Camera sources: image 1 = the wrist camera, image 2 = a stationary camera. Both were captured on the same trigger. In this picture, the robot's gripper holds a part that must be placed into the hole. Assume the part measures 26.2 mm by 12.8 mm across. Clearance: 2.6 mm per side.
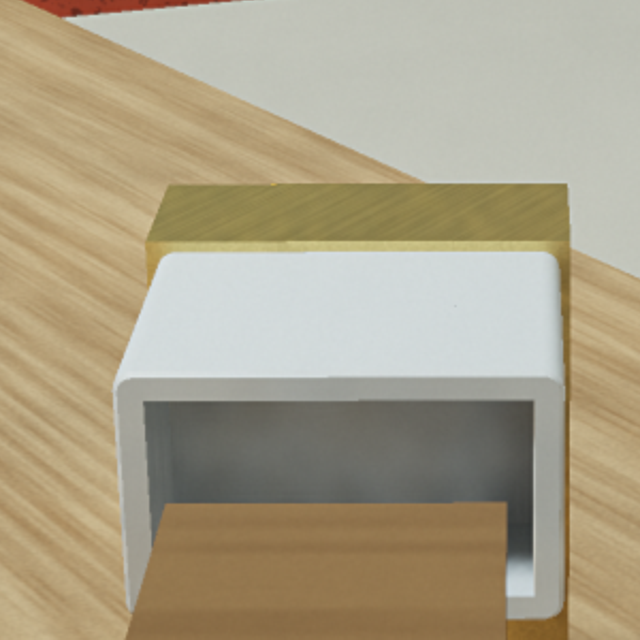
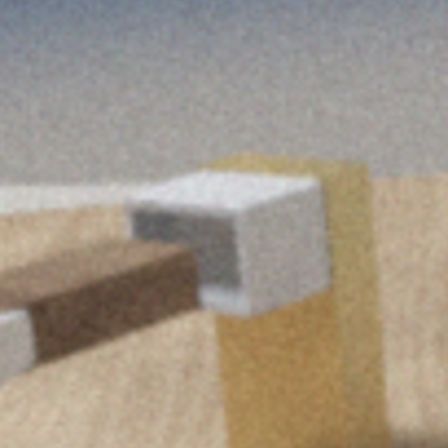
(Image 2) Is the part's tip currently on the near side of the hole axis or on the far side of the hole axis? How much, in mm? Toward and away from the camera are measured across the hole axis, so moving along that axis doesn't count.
Near side, 0.2 mm

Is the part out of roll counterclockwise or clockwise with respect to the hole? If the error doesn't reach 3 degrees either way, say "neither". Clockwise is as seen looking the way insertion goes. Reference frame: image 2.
neither

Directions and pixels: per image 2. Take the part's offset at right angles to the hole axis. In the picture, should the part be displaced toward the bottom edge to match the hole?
No

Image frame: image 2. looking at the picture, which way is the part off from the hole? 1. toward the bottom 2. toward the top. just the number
1
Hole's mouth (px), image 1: x=341, y=500
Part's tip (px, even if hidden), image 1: x=338, y=573
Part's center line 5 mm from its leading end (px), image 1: x=333, y=608
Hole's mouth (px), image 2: x=186, y=256
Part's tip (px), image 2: x=156, y=272
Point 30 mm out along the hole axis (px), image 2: x=83, y=290
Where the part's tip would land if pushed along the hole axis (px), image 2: x=188, y=261
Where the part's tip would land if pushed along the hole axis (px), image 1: x=347, y=510
